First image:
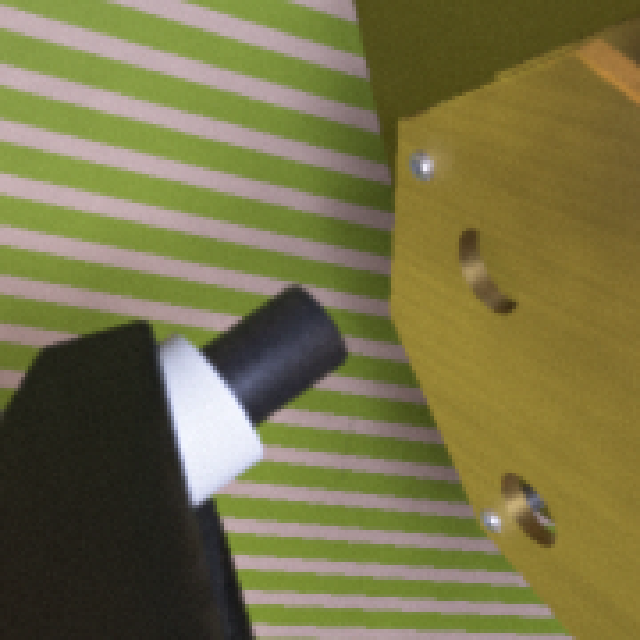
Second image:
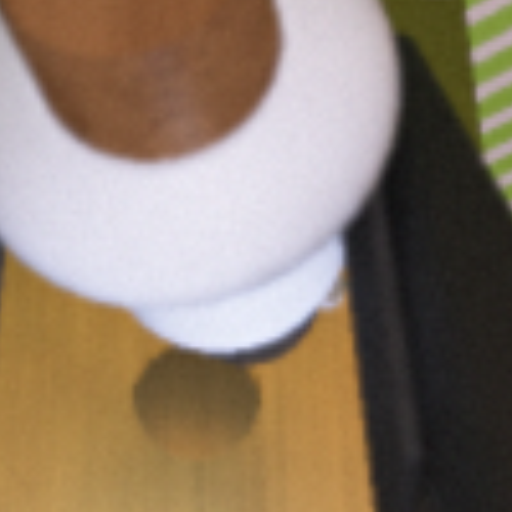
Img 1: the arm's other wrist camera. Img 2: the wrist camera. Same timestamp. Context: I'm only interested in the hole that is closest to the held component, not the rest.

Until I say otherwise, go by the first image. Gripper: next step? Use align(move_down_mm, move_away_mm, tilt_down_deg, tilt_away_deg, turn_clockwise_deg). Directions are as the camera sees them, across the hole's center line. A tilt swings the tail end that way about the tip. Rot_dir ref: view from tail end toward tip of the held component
align(4.3, 1.8, -8, -4, 0)
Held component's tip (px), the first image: (319, 322)
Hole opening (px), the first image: (487, 271)
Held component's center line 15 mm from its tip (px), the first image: (231, 384)
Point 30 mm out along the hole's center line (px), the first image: (307, 363)
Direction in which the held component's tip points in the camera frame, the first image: [0.81, -0.57, 0.10]
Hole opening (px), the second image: (196, 393)
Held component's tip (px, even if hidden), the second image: (249, 296)
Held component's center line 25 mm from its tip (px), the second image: (211, 192)
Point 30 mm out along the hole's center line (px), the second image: (200, 290)
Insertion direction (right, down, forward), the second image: [0.00, 0.59, 0.81]
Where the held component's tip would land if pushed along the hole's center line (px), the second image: (240, 385)
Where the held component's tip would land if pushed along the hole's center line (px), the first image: (478, 242)
